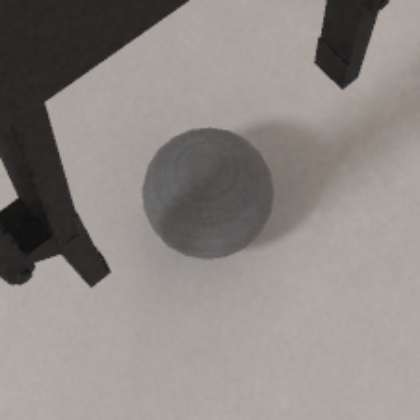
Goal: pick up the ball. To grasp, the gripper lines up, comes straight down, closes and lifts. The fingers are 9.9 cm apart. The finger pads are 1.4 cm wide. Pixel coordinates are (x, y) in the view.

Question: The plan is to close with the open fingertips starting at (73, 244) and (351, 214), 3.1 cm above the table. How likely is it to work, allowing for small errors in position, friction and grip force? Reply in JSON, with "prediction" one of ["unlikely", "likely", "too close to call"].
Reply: {"prediction": "too close to call"}
